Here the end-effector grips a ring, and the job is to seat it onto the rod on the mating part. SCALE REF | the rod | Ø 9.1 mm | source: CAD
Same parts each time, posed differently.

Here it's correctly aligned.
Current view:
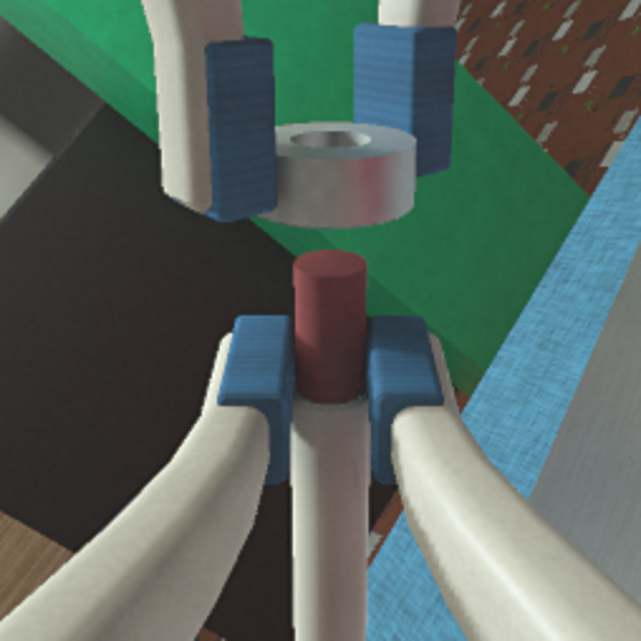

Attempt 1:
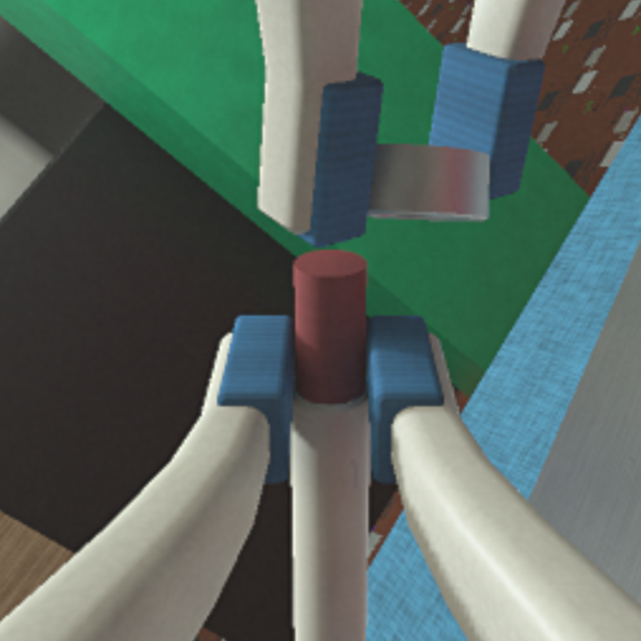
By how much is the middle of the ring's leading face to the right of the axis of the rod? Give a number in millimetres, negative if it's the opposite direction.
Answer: 9

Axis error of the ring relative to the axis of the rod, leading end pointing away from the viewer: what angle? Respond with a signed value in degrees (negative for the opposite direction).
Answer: -20.2
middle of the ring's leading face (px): (405, 216)
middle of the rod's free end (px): (330, 262)
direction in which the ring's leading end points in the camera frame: [-0.05, 1.00, -0.05]

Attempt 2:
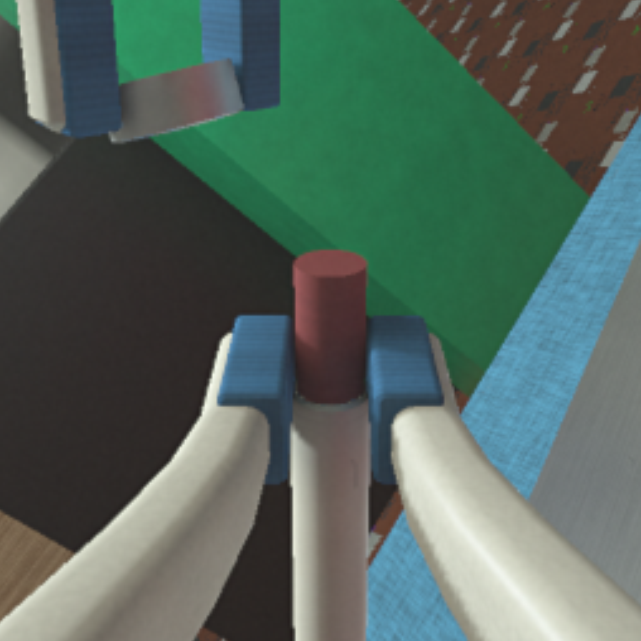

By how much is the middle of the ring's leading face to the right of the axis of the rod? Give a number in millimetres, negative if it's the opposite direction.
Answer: -20

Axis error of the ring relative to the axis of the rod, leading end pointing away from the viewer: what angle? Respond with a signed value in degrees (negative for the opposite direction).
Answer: -7.3
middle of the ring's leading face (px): (179, 126)
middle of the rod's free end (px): (330, 262)
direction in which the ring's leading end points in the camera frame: [0.24, 0.95, 0.19]

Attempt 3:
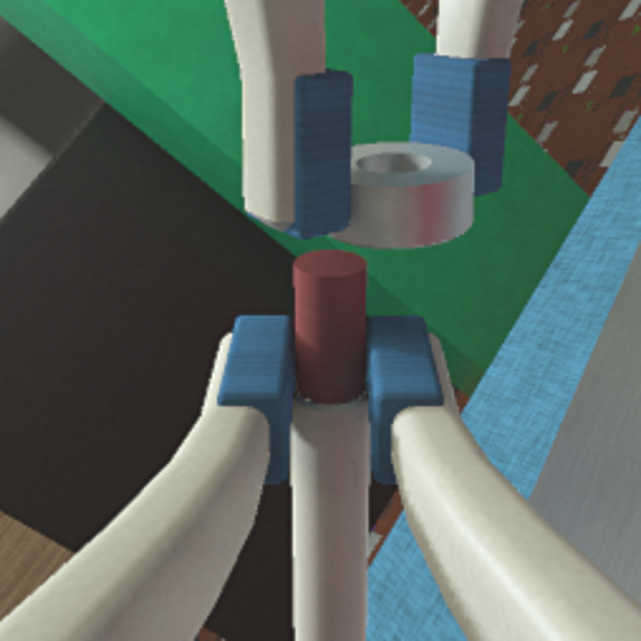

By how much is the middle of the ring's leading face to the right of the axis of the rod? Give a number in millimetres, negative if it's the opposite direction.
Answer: 8

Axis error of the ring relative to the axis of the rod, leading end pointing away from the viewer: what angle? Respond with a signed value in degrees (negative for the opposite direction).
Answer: 1.8
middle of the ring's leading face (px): (394, 220)
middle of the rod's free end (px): (330, 262)
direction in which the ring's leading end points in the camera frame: [0.04, 0.95, 0.32]

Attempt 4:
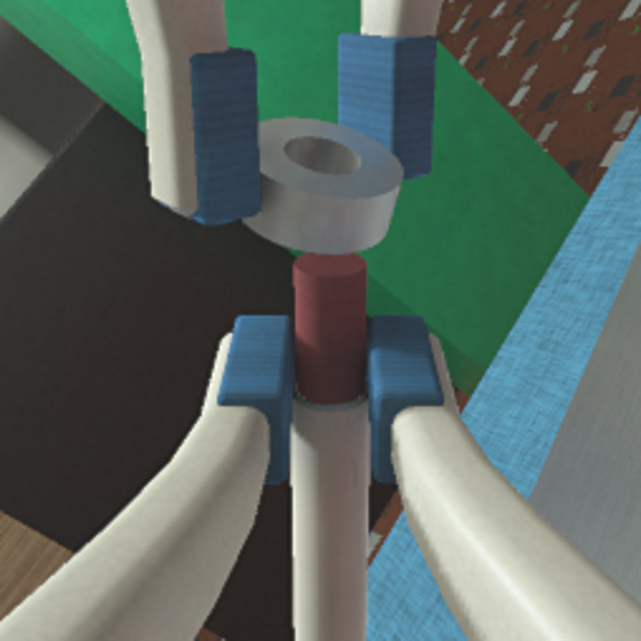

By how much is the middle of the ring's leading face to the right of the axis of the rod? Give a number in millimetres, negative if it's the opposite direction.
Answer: -3

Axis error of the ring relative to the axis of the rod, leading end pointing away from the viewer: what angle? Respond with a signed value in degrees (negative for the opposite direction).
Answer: 13.1
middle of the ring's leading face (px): (310, 209)
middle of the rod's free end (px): (330, 262)
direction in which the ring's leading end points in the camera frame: [-0.21, 0.85, 0.49]

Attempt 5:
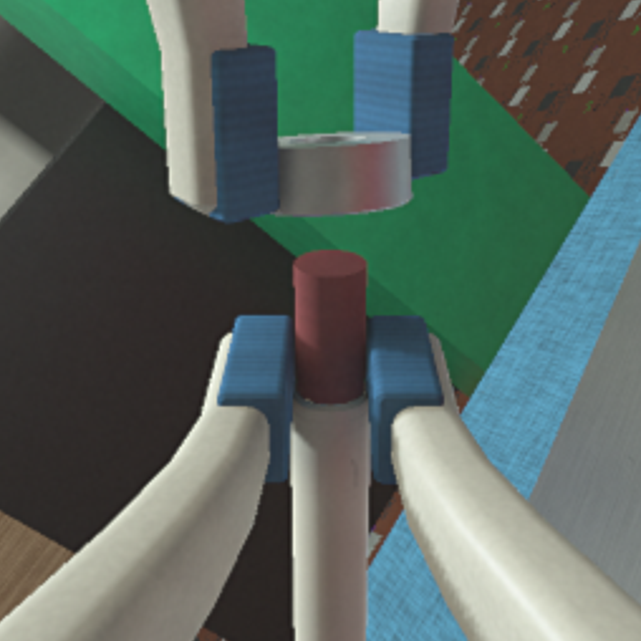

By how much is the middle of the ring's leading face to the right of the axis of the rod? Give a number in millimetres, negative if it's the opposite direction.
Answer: 0

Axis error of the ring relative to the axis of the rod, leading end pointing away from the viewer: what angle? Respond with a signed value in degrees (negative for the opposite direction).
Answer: -7.9
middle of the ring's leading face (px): (331, 202)
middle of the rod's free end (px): (330, 262)
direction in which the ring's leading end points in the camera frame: [0.05, 0.99, 0.16]
